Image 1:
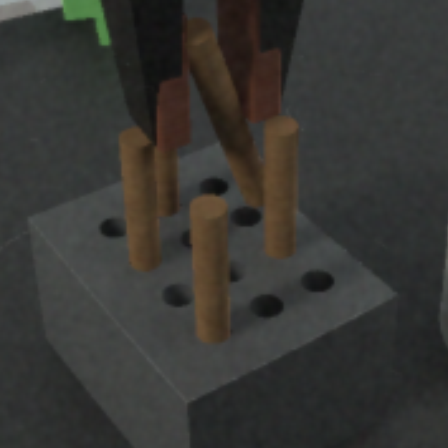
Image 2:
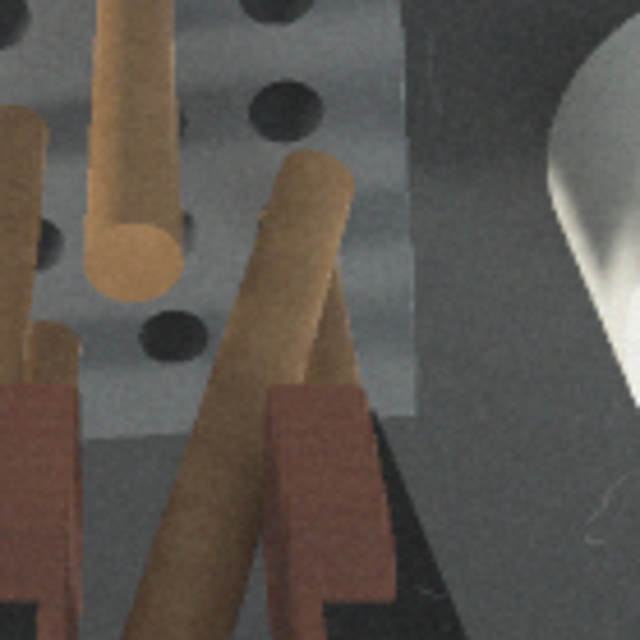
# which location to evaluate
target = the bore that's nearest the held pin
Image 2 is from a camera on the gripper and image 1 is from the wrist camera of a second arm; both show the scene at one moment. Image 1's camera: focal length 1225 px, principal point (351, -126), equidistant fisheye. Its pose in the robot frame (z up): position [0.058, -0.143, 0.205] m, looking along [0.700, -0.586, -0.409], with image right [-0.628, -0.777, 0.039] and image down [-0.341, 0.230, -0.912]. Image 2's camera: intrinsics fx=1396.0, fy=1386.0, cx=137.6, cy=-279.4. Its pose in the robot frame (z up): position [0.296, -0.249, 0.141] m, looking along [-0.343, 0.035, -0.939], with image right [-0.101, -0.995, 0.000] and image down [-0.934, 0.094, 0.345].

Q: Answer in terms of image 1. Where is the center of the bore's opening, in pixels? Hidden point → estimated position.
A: (245, 216)

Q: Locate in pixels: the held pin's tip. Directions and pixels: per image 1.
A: (258, 194)

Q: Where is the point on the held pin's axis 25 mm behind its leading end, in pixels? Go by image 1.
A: (230, 124)

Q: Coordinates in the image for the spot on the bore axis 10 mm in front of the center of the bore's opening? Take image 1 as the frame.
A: (245, 179)

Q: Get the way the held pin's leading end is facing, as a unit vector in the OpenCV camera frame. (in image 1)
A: [0.16, 0.73, 0.66]

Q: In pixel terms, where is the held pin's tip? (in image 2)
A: (317, 178)

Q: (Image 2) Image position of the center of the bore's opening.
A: (286, 112)

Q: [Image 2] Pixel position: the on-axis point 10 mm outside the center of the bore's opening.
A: (298, 186)

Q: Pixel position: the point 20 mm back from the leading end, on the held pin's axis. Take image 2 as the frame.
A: (255, 379)

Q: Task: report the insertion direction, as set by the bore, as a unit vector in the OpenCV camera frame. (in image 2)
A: [0.00, -0.34, 0.94]

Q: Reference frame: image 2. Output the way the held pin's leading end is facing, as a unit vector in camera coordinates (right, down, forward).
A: [0.33, -0.46, 0.82]

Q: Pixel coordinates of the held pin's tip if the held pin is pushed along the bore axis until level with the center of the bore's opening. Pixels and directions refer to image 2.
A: (308, 129)

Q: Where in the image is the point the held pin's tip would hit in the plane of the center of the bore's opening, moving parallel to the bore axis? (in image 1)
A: (258, 218)

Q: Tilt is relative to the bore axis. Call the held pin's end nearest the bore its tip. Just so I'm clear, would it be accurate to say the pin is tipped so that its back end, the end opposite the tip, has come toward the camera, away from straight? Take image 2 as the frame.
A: No

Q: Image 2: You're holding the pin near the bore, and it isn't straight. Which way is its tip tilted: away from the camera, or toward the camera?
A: toward

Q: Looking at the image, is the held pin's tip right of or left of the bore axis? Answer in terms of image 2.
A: right

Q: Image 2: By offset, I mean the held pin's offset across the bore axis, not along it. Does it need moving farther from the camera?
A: No.

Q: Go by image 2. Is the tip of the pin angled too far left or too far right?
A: Too far right
